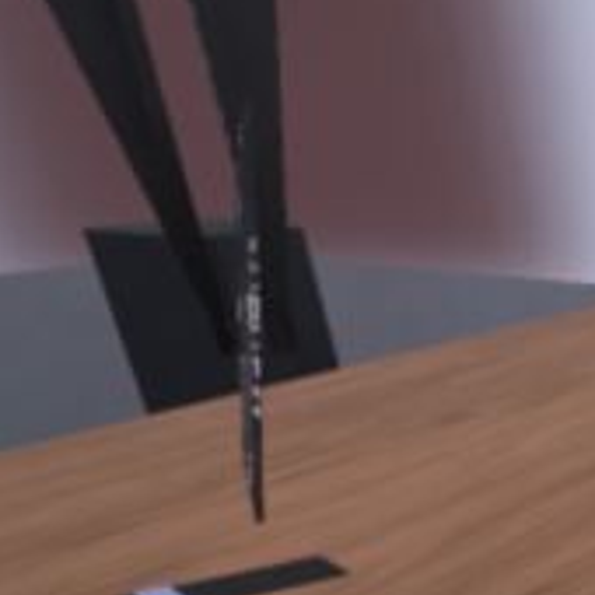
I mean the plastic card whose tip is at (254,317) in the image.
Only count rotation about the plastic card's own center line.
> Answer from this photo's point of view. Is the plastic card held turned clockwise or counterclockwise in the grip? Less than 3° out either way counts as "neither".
Clockwise
